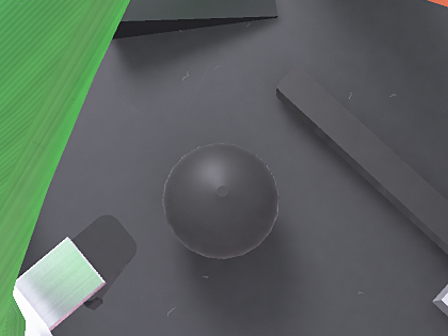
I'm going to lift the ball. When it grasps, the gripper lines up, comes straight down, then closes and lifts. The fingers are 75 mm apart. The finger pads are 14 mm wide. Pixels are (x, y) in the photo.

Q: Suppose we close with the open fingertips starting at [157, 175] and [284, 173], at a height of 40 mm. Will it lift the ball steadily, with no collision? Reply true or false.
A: true
